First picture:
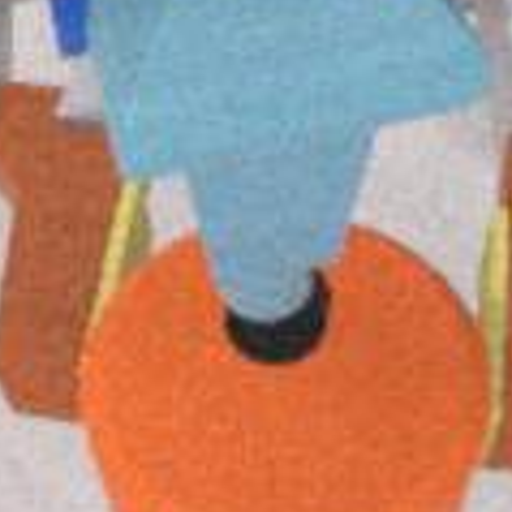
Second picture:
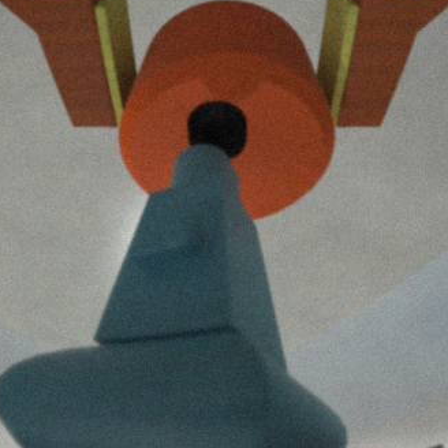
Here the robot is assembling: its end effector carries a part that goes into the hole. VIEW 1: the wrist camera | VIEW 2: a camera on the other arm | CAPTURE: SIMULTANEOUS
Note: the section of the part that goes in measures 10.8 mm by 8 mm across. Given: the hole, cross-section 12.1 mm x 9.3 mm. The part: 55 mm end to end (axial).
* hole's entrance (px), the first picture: (277, 308)
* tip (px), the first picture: (260, 270)
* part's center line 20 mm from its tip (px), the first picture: (255, 120)
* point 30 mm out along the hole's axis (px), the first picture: (274, 92)
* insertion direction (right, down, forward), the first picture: [0.00, 0.73, 0.68]
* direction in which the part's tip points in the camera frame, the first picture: [0.00, 0.73, 0.68]
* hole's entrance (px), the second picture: (217, 132)
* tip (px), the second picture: (207, 171)
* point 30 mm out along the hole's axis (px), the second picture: (212, 311)
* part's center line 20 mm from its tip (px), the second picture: (200, 297)
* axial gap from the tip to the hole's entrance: 7.7 mm
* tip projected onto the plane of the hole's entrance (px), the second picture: (209, 137)
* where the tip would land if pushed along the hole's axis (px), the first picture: (262, 316)
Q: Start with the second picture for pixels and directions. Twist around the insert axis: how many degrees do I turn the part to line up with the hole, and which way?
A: 24°, clockwise
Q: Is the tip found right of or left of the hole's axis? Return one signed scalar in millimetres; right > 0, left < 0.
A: -1.2
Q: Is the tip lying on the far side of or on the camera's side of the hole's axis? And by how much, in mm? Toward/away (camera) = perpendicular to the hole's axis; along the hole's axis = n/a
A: far side, 1.0 mm
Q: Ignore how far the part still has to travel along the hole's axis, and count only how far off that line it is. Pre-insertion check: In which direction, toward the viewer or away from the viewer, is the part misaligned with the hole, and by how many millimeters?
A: Away from the viewer, 1.0 mm
